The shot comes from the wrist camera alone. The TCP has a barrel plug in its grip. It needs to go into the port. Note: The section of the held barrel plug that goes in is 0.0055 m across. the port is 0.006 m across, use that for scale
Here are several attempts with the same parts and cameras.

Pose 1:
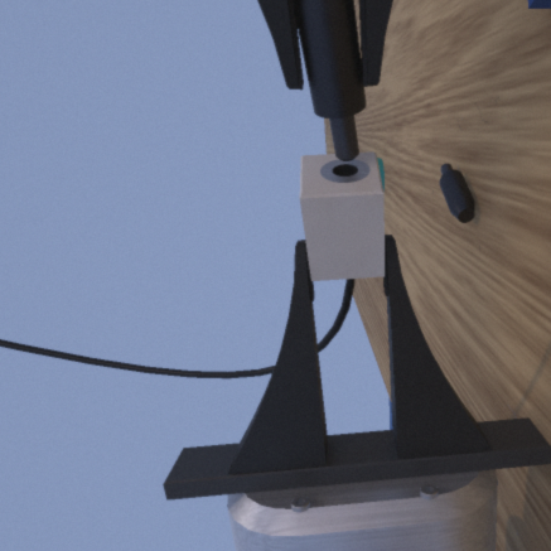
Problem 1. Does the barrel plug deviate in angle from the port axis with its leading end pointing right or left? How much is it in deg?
5° right

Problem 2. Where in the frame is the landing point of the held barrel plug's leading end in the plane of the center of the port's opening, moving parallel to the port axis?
(348, 168)

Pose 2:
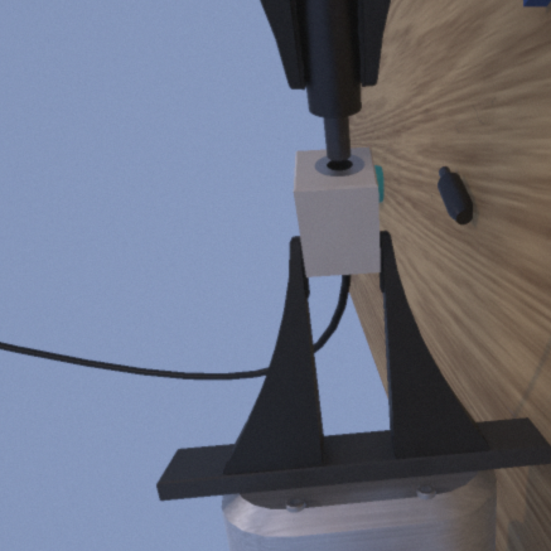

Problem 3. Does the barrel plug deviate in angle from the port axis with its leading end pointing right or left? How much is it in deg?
0°

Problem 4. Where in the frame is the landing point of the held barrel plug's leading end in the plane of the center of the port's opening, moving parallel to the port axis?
(339, 164)

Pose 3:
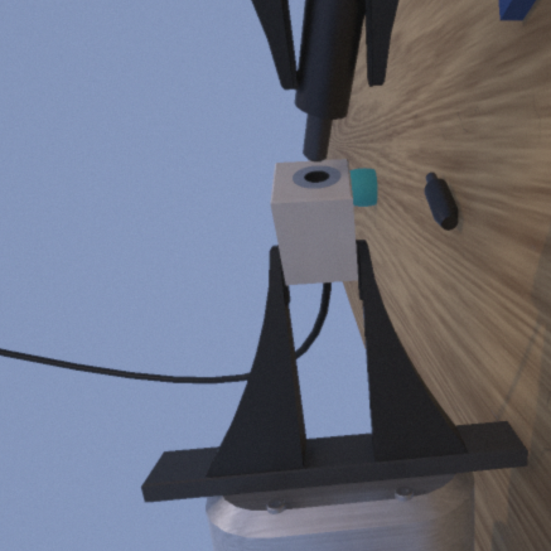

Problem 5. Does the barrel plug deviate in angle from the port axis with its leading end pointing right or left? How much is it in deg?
14° left

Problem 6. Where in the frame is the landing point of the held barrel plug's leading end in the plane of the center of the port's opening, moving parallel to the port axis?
(317, 180)

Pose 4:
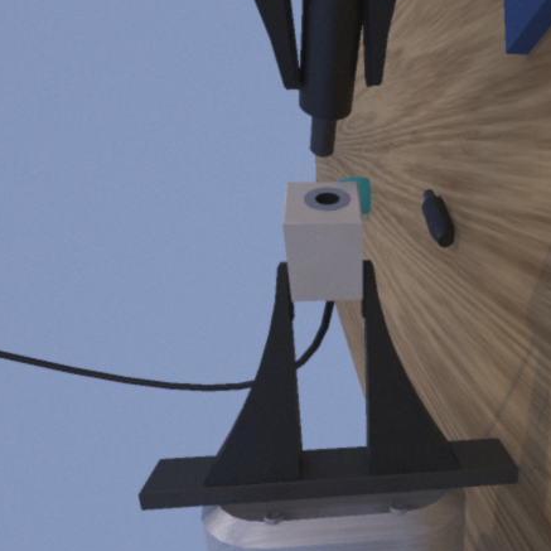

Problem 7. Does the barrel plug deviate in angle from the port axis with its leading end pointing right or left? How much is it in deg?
7° left

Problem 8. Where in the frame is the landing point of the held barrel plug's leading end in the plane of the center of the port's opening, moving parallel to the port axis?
(323, 196)

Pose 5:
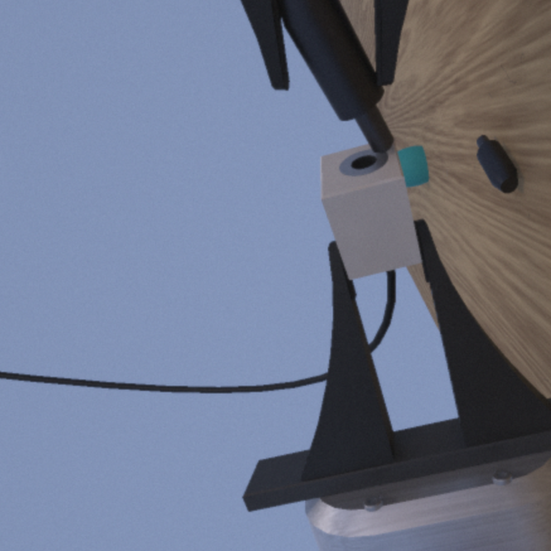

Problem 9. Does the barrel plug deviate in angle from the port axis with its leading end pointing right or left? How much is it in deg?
15° right

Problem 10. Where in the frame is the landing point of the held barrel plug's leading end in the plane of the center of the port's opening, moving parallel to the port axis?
(385, 151)

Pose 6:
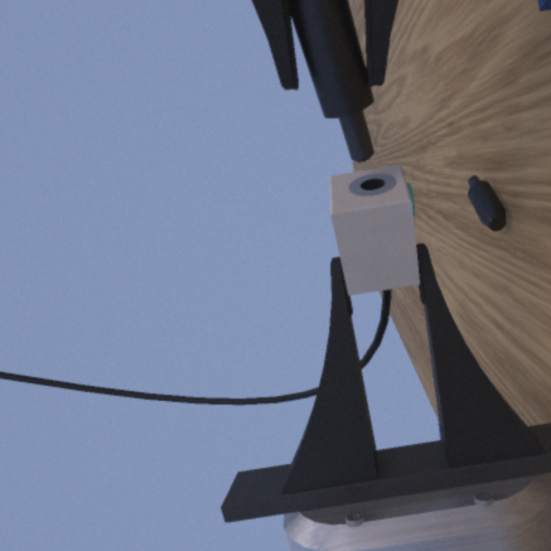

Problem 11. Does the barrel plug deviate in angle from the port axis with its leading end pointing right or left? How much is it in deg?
7° right

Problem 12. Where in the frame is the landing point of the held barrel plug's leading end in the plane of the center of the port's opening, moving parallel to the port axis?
(368, 187)

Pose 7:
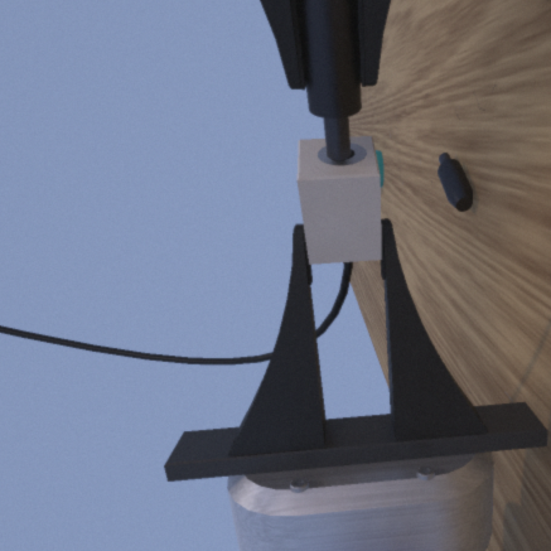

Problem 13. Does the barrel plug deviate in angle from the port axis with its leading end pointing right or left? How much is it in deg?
0°

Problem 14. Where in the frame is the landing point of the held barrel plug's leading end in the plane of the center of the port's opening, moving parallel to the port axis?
(339, 160)

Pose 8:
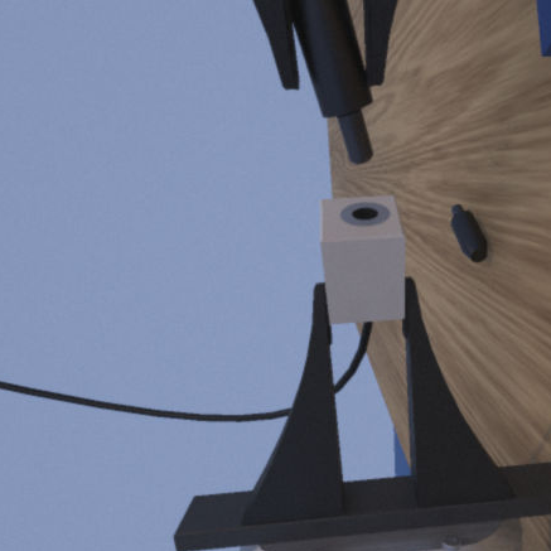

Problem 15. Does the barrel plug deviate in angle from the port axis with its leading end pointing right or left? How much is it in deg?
14° right

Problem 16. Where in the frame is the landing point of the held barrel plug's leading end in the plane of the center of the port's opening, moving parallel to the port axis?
(364, 203)
